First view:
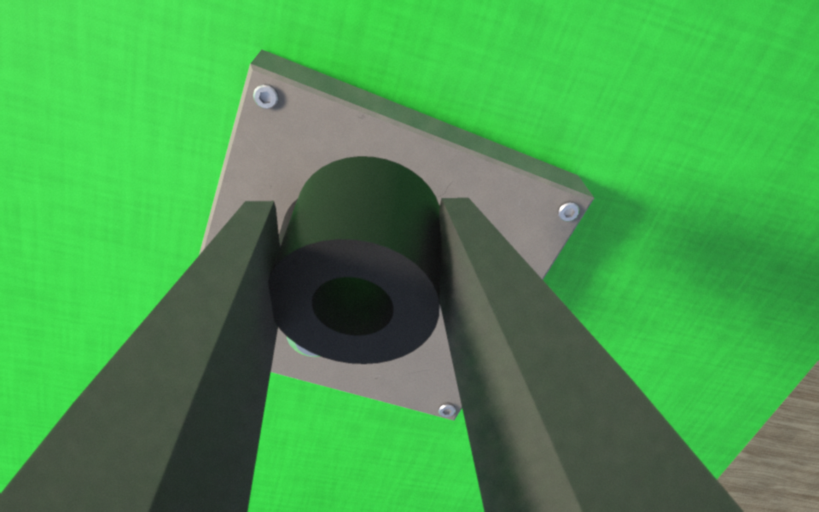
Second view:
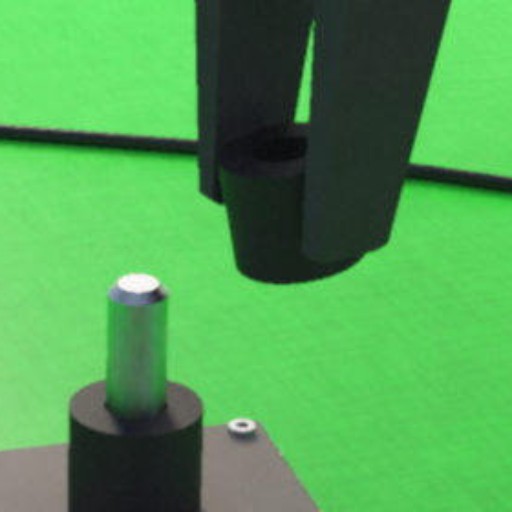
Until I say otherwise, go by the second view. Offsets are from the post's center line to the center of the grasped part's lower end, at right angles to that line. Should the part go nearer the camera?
Yes
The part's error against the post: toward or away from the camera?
Away
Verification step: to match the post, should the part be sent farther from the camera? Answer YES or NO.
NO
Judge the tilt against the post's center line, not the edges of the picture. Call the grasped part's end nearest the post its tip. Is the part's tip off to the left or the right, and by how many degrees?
The right, 10°
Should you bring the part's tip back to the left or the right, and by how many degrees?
The left, 10°
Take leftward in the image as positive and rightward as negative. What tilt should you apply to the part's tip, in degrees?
10°
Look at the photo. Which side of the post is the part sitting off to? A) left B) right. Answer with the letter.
B
